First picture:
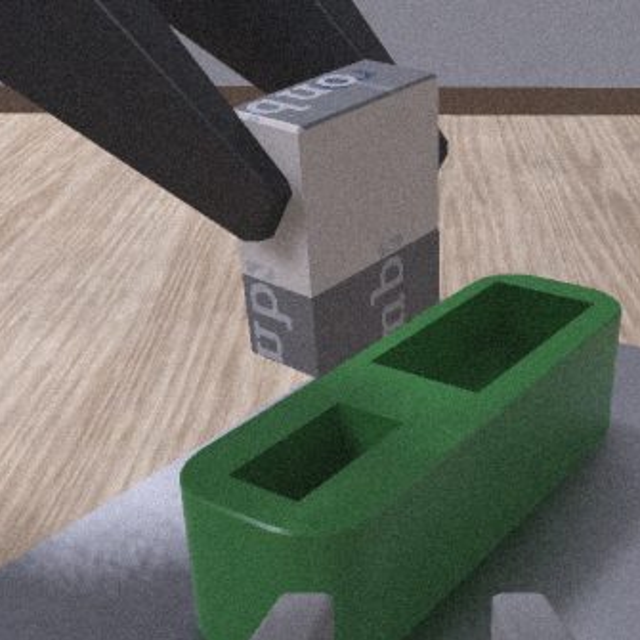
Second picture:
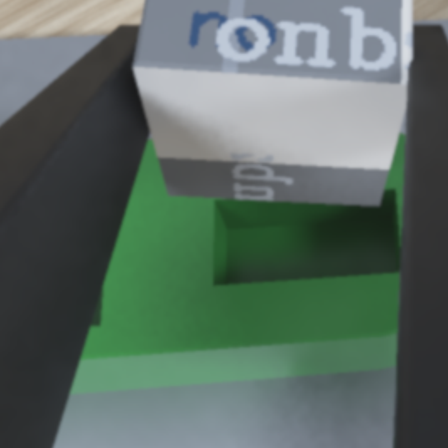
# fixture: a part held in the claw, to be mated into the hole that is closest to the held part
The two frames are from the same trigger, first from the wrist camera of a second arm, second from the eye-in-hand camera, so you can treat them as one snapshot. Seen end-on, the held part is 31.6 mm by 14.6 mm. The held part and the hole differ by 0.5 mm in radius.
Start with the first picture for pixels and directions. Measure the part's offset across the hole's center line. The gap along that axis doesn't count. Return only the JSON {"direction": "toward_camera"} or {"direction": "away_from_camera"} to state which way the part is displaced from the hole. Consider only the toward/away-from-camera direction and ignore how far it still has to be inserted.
{"direction": "toward_camera"}
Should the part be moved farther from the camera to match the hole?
Yes
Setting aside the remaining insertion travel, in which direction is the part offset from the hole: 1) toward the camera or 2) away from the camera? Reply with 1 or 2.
1
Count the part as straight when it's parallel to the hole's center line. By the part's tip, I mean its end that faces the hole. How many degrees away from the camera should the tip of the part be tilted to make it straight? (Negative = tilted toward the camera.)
-5°
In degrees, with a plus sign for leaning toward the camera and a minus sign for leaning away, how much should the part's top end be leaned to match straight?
-5°
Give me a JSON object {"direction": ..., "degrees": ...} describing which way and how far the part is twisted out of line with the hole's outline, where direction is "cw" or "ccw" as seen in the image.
{"direction": "cw", "degrees": 5}
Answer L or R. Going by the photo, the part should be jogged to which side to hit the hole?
L
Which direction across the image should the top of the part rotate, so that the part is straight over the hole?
Right
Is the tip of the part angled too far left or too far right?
Too far right
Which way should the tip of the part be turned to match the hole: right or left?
Left
